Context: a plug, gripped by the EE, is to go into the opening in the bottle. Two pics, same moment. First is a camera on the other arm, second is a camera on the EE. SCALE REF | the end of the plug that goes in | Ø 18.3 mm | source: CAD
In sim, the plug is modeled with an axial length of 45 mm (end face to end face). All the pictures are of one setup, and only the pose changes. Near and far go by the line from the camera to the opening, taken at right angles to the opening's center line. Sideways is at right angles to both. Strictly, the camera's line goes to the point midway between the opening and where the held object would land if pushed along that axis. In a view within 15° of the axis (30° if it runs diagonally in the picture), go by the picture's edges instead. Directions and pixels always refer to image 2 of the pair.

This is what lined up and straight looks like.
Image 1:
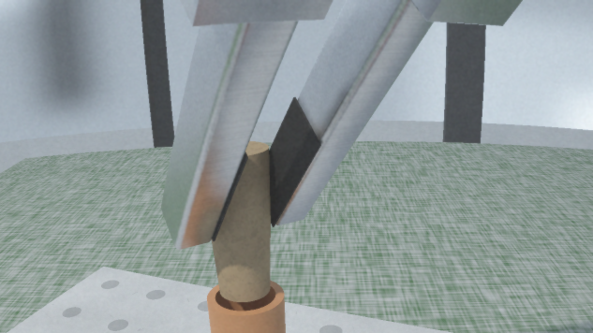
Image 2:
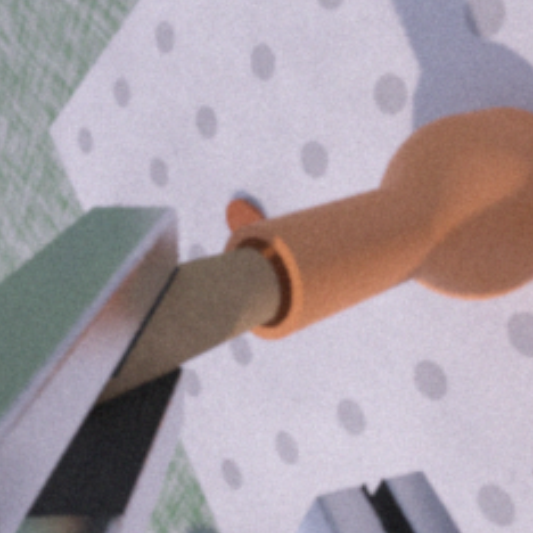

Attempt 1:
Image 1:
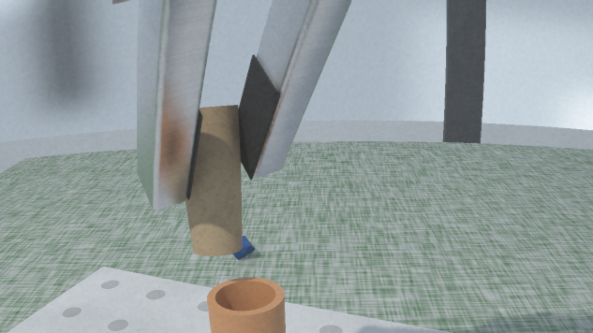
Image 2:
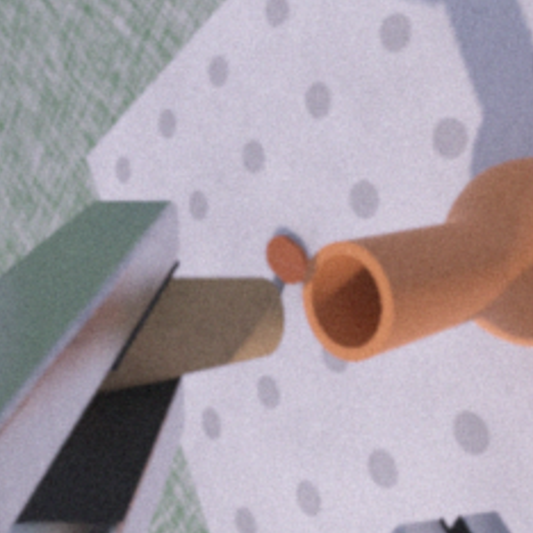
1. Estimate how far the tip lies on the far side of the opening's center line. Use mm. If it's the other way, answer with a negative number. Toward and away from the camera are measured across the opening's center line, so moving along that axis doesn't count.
+11.5
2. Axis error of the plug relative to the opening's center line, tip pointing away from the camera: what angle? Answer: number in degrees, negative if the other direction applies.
-6

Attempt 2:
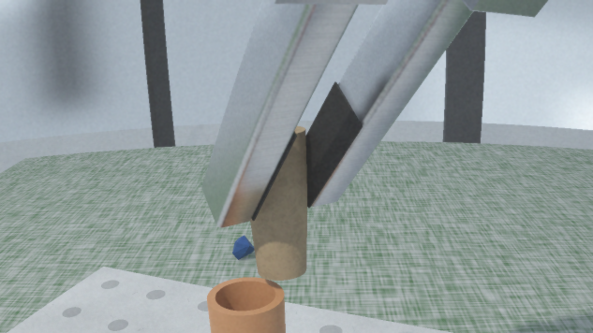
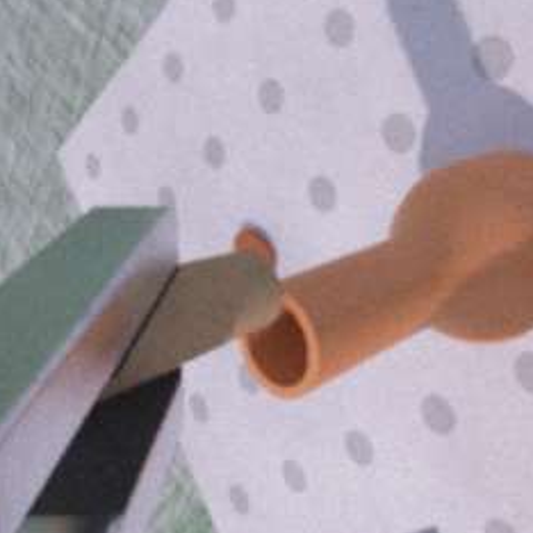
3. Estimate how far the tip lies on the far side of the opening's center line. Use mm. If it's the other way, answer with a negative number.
-6.3
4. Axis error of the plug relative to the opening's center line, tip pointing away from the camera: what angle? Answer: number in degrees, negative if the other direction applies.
-2
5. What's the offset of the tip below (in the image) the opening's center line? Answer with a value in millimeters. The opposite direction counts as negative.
-12.3

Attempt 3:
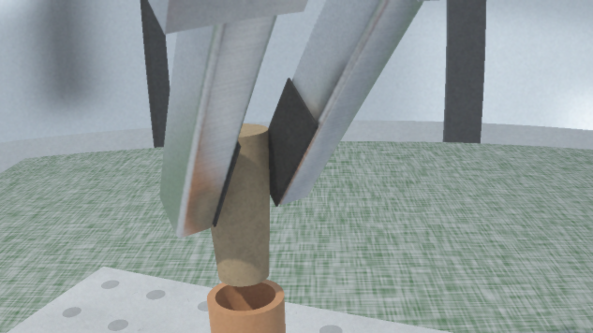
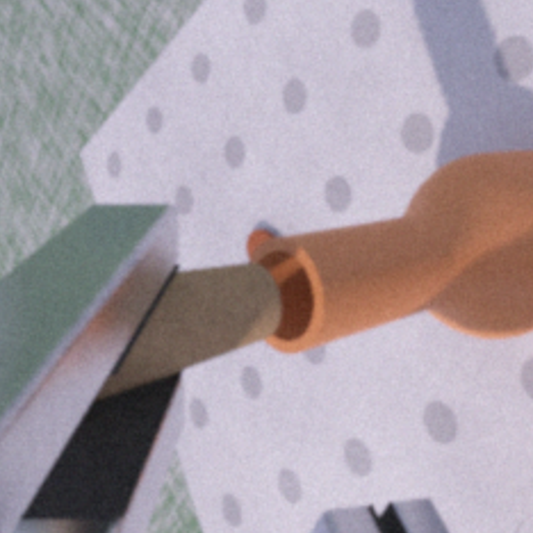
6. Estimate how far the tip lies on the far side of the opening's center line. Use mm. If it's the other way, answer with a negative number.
+0.2
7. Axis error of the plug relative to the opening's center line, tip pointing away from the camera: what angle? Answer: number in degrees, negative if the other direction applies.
0
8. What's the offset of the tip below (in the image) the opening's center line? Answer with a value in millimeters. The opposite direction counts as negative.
-0.2
